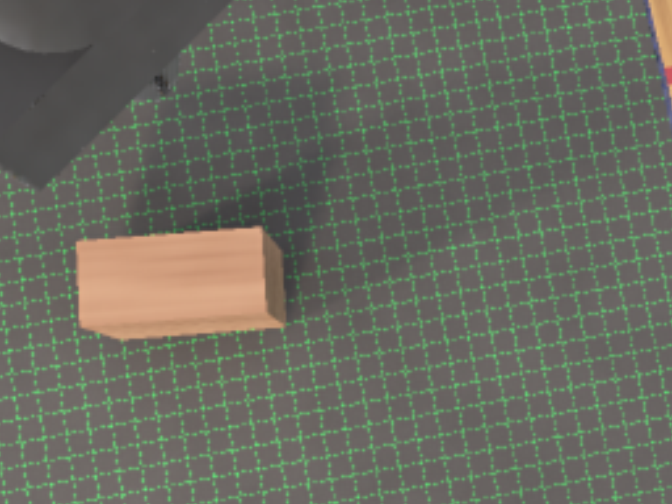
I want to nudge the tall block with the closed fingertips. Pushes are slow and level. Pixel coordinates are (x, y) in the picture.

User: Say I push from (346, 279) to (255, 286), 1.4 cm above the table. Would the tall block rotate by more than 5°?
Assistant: No.
